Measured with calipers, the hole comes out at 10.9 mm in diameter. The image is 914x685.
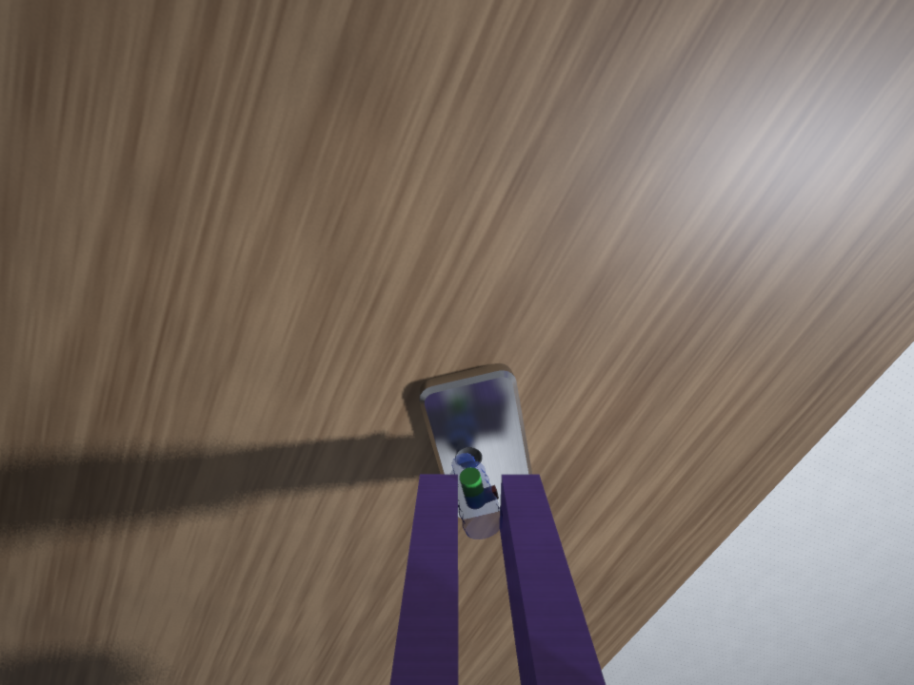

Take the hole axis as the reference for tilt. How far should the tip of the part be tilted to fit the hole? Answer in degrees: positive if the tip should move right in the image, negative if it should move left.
+7.4°

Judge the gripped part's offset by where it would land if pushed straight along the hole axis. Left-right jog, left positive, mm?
-2.7 mm

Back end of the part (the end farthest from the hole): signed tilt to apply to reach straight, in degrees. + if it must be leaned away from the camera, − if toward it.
-8.4°

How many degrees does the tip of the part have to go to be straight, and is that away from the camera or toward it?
8.4°, away from the camera

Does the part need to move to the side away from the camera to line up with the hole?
Yes
